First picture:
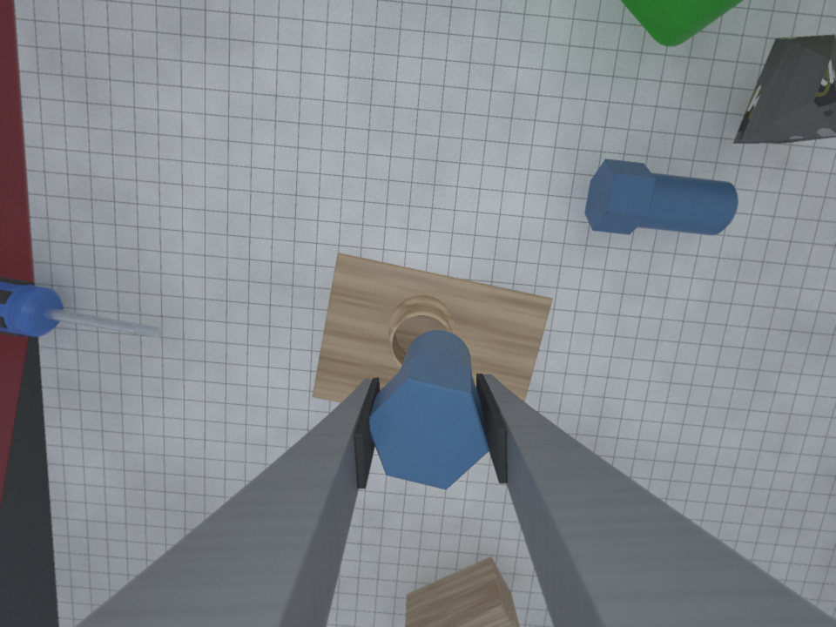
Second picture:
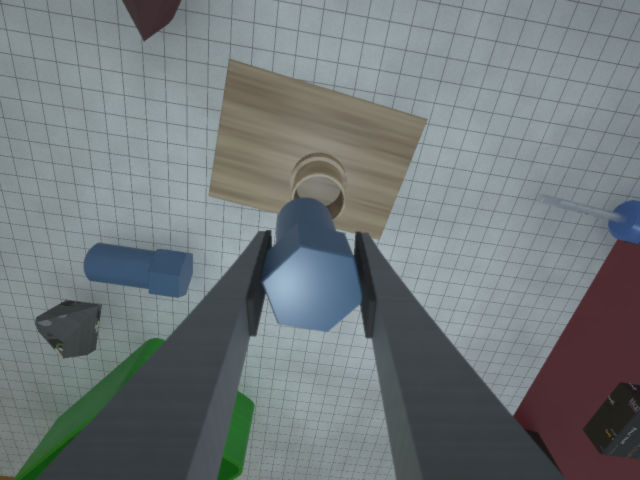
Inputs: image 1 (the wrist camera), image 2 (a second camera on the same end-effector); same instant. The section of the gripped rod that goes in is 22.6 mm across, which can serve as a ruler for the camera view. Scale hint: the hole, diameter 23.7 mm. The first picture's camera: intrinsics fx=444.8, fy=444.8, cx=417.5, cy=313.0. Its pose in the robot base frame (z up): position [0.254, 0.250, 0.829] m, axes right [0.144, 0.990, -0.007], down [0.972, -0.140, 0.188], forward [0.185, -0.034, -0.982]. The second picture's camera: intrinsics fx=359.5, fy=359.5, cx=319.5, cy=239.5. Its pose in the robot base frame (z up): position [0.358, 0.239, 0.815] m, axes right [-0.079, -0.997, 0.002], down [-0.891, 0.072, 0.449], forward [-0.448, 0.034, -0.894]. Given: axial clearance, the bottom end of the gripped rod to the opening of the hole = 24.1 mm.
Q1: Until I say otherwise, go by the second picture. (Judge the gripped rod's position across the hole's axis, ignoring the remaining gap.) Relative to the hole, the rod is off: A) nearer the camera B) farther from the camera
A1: B
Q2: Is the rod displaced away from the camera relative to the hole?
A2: Yes
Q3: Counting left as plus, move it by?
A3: -6 mm
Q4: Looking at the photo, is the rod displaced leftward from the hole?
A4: Yes
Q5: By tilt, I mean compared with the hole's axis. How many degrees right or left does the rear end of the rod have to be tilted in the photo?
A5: 5° left.
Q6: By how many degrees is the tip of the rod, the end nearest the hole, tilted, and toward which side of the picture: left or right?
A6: 5° to the left
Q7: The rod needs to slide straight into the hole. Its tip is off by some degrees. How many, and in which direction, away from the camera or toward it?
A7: 3 degrees, away from the camera.
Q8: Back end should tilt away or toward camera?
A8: away
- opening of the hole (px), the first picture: [421, 344]
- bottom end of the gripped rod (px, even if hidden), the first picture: [438, 359]
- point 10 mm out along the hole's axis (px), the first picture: [421, 350]
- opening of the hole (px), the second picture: [318, 200]
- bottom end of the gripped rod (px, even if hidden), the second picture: [304, 222]
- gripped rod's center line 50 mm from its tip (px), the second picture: [313, 285]
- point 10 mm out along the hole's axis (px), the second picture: [318, 208]
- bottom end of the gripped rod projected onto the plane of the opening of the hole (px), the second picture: [306, 201]
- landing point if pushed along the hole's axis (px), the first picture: [436, 342]
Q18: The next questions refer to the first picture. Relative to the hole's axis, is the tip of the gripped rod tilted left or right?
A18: right
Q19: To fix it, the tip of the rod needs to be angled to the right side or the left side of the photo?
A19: It needs to be angled to the left side.
